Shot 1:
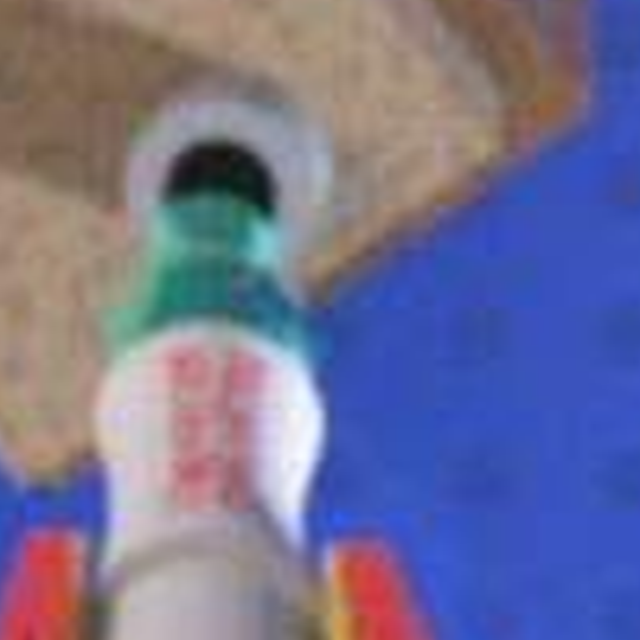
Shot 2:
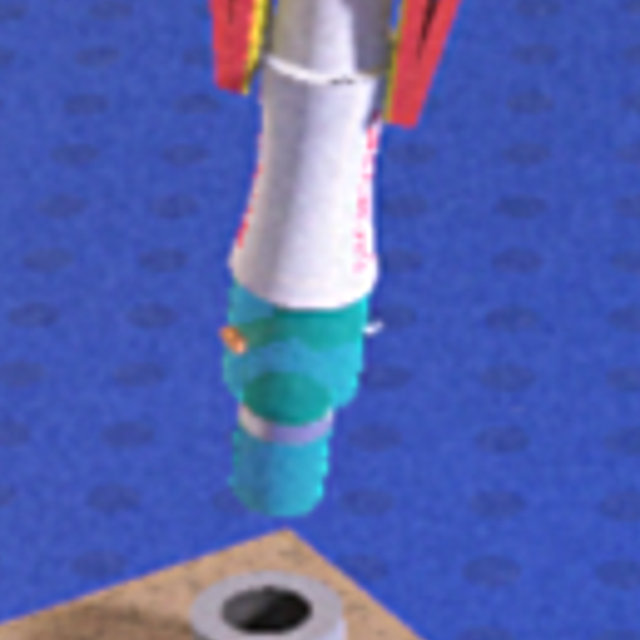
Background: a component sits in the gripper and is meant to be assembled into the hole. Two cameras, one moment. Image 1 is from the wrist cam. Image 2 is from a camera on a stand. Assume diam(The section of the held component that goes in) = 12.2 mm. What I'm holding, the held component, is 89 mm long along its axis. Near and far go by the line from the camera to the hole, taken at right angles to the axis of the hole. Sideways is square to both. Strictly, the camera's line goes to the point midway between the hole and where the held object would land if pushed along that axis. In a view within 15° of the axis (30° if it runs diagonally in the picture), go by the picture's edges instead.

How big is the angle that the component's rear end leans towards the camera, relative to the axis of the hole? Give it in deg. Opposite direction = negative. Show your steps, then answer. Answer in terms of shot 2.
If it were straight, the component would be seen about 59° from end-on
It's seen about 52° from end-on
Its rear end leans 59 - 52 = 7° closer to the camera, so its tip points farther from the camera
=> 7
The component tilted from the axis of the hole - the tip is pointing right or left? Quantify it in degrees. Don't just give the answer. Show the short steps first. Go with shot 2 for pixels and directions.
Tip at [275, 490]
50 mm back along its center line: [312, 186]
If it were straight, that would be at [263, 162]
The difference has a component of 47.8 px right
At about 7.79 px/mm, that's 47.8 / 7.79 = 6.1 mm
Its rear end leans asin(6.1 / 50) = 7° that way, so its tip points left
=> 7 degrees left
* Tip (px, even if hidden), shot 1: [210, 250]
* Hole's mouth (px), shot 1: [219, 195]
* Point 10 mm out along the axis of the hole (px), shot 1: [205, 222]
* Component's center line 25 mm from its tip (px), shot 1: [208, 361]
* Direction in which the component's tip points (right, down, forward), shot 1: [0.04, -0.29, 0.95]
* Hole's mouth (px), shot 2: [266, 611]
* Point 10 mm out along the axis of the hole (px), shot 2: [264, 549]
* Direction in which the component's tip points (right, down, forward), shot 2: [0.00, 0.79, 0.61]
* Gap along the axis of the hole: 19.4 mm
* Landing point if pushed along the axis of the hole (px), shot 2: [280, 611]
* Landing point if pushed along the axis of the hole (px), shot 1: [237, 196]
